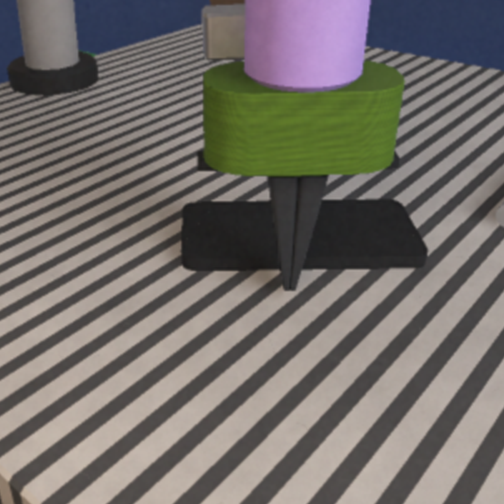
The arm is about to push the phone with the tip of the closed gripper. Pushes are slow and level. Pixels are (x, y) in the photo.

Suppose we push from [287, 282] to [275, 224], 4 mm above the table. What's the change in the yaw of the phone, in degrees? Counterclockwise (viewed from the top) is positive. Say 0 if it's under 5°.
-26

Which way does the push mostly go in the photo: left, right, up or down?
up
